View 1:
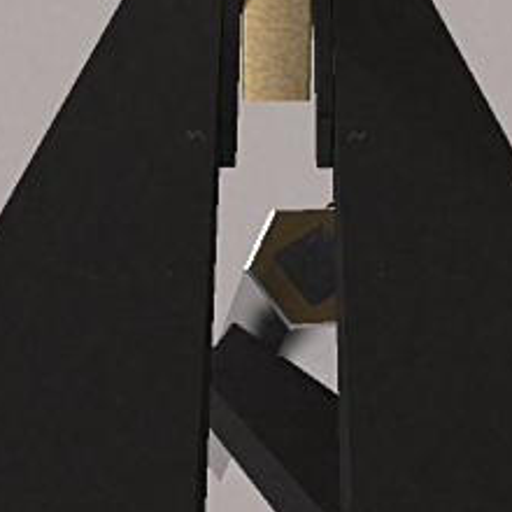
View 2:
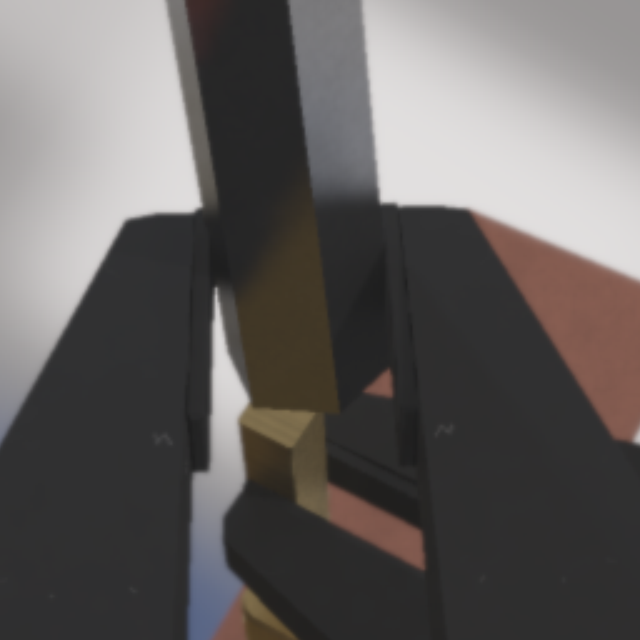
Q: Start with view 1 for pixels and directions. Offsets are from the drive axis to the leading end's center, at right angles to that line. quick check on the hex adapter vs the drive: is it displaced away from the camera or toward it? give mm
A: toward the camera, 7 mm
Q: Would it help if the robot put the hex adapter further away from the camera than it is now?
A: Yes
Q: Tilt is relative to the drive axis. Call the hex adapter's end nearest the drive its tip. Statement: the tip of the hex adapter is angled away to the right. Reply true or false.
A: true
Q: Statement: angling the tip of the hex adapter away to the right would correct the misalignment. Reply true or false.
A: false
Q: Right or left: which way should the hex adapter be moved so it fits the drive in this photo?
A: left
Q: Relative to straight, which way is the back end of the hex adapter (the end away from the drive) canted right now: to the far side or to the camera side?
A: Far side
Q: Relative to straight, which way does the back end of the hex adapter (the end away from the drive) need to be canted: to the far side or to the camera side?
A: Camera side
